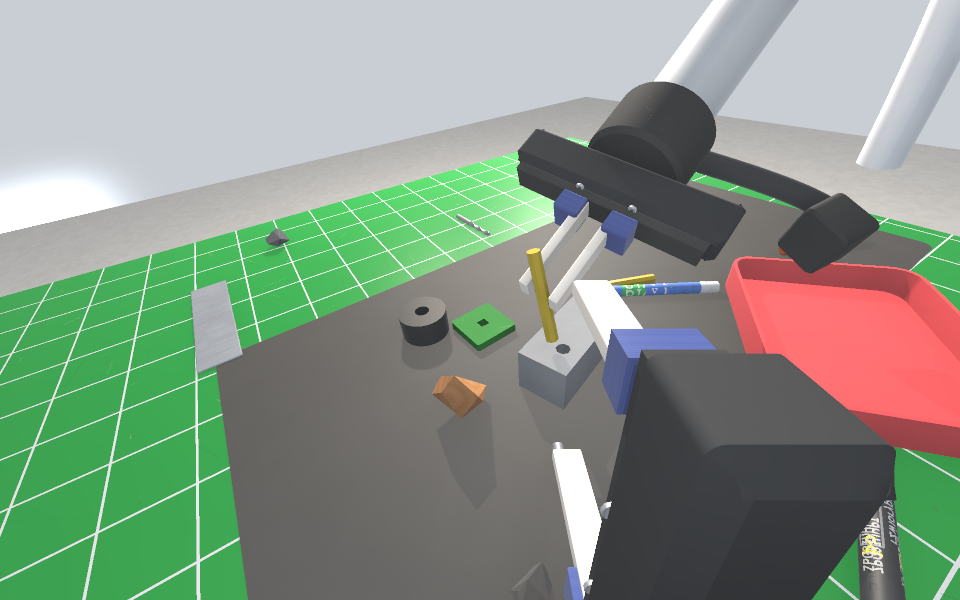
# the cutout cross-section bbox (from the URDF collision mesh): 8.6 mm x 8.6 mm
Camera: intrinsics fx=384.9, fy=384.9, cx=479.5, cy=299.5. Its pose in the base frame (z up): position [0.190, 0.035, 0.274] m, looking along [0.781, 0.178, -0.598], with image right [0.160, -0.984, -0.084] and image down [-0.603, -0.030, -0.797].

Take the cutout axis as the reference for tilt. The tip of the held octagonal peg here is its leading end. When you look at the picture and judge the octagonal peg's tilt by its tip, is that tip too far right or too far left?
The tip is too far right.
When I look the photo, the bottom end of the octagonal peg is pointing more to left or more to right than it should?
right
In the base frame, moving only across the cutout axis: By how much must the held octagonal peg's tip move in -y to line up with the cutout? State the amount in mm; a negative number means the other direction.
6.8
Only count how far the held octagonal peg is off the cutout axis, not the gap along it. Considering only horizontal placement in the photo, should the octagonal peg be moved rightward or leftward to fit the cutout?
It should be moved rightward.
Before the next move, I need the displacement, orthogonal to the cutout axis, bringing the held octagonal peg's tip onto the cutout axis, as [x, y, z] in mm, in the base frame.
[-0.1, -6.8, 0.0]
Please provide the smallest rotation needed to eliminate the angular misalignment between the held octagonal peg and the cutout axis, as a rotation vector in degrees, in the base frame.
[12, -9, 0]
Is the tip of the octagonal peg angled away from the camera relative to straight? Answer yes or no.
no
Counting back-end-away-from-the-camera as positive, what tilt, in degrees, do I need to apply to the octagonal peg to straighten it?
-9 degrees
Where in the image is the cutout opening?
(563,348)
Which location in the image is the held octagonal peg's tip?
(552,339)
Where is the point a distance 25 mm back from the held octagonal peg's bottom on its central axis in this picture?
(544,303)
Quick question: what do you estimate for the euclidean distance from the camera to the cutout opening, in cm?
24.5 cm
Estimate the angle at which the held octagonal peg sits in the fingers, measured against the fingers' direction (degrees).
64
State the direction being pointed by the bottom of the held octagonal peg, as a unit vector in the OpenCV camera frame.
[0.26, 0.87, 0.42]
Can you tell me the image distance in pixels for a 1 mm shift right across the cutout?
1.7
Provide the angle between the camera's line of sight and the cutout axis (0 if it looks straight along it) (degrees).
46
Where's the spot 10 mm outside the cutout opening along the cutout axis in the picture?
(563,336)
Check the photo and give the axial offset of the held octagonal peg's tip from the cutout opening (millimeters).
7.6
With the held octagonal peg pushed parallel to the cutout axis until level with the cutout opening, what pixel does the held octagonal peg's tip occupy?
(551,348)
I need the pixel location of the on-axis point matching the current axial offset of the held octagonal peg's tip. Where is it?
(563,339)
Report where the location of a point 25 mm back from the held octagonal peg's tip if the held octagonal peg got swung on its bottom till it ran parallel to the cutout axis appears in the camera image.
(553,306)
